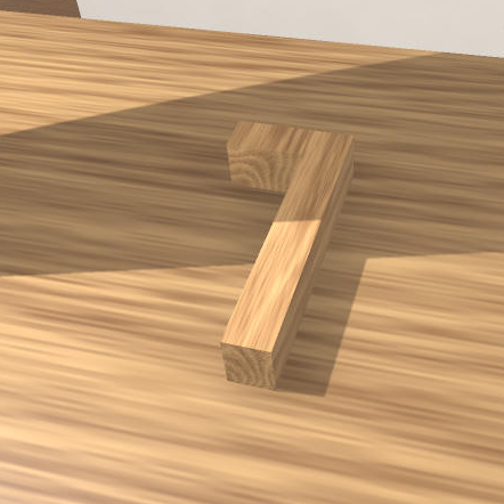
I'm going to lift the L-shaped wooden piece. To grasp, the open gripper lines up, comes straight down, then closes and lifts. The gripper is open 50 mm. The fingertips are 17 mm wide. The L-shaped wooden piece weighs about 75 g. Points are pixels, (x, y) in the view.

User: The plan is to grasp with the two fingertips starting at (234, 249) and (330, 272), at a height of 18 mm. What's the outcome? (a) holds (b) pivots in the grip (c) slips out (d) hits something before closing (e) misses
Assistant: a
